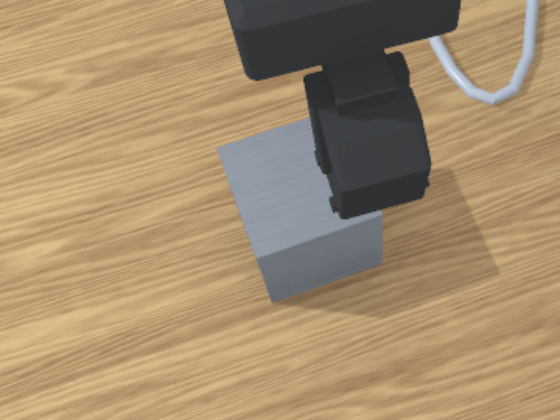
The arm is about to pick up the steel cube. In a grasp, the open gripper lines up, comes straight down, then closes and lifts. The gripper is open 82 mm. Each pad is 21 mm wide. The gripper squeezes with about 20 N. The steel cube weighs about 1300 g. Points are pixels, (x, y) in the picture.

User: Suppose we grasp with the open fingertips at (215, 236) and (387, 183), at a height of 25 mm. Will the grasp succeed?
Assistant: Yes.
